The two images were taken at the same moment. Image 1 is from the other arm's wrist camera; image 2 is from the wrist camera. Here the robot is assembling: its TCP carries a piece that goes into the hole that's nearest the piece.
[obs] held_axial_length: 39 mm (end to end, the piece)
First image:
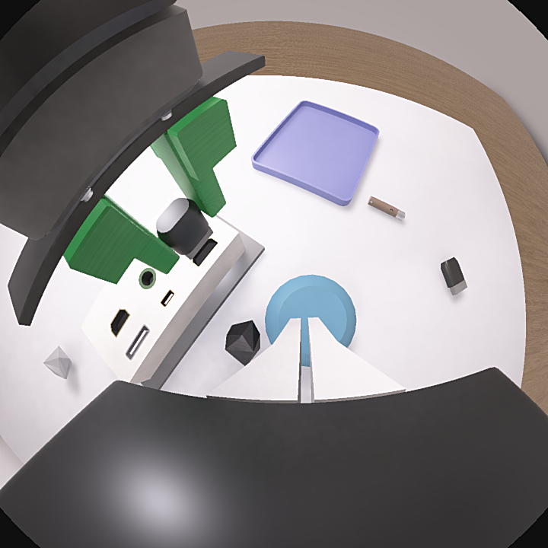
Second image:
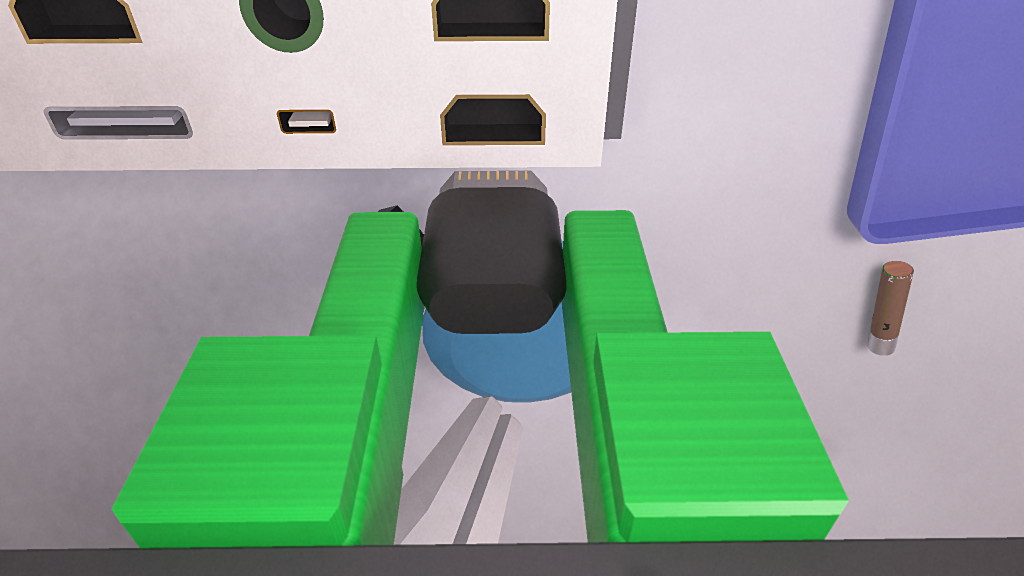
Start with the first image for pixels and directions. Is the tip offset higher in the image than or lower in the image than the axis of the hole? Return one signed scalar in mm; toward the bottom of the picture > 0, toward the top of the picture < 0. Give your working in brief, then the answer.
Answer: Tip at (196, 242), hole at (203, 251)
Gap along the axis ≈ 25.4 mm
Pushed straight in, it lands at (208, 254)
Its miss has a component of 3.3 px toward the bottom of the picture
Scale that way ≈ 1.25 px/mm
Offset = 3.3 / 1.25 = 2.6 mm
So: 2.6
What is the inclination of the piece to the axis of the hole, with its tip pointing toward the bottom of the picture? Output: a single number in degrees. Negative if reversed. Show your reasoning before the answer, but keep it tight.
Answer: Tip at (196, 242)
30 mm back along its center line: (178, 221)
If it were straight, that would be at (178, 221)
The difference has a component of 0.0 px toward the bottom of the picture
At about 1.69 px/mm, that's 0.0 / 1.69 = 0.0 mm
Its back end leans asin(0.0 / 30) = 0° that way
So: 0
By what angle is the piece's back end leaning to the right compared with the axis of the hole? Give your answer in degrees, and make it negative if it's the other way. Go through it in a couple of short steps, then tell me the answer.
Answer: Tip at (196, 242)
30 mm back along its center line: (178, 221)
If it were straight, that would be at (178, 221)
The difference has a component of 0.0 px to the right
At about 1.65 px/mm, that's 0.0 / 1.65 = 0.0 mm
Its back end leans asin(0.0 / 30) = 0° that way
So: 0
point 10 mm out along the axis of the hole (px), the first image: (199, 246)
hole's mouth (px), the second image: (493, 120)
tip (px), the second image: (493, 191)
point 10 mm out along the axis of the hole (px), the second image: (492, 139)
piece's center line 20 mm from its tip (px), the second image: (492, 245)
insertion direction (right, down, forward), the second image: [-0.01, -0.64, 0.76]
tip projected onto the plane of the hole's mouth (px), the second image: (494, 138)
